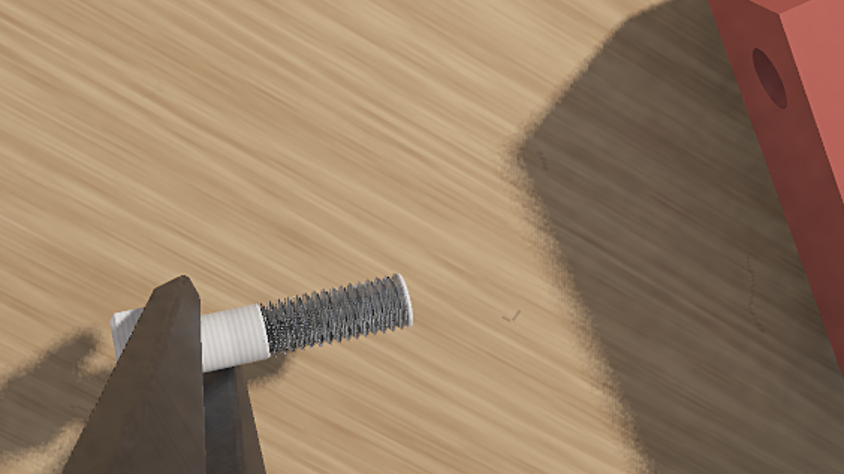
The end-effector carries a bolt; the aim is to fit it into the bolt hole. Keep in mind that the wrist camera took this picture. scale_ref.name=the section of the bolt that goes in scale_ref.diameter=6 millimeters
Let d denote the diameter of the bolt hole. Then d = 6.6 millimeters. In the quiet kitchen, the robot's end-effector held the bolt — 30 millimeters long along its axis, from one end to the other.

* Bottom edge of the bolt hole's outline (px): [784, 108]
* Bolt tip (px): [405, 299]
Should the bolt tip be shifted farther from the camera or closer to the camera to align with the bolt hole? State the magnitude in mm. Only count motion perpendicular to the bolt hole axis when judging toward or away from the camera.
Closer, 3.7 mm
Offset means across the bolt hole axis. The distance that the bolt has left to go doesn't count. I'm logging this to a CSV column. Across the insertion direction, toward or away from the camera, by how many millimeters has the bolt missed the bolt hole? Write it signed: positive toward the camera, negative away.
-3.7
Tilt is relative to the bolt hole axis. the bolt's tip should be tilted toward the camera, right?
yes
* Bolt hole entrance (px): [769, 78]
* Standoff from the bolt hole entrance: 41.5 mm
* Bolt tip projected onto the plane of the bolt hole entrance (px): [785, 134]
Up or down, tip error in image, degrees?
Down 11°
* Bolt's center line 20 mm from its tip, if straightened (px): [231, 375]
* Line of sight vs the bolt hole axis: 74°
